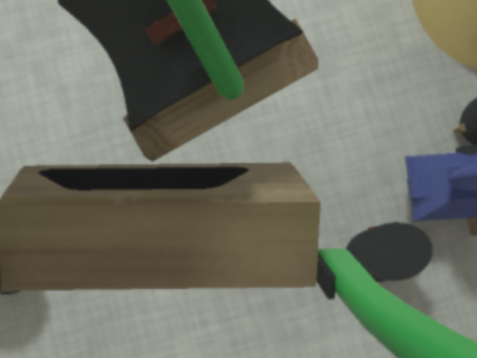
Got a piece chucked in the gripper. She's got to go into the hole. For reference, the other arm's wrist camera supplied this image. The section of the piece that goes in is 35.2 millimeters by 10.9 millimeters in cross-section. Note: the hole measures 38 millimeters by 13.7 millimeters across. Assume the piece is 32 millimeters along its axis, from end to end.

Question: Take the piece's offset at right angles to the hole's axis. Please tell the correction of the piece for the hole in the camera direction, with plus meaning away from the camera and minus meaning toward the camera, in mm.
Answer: -2.0 mm

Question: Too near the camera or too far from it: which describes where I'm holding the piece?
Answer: Too far from it.

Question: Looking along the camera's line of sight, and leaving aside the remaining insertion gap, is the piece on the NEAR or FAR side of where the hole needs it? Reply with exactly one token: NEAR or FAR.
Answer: FAR

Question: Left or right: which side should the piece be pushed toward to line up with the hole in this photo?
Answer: left

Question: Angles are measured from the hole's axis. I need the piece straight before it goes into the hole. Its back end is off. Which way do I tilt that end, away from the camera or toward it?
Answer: Toward the camera.

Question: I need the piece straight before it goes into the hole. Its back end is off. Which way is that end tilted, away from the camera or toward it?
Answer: Away from the camera.

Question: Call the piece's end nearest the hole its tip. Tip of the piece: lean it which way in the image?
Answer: Left
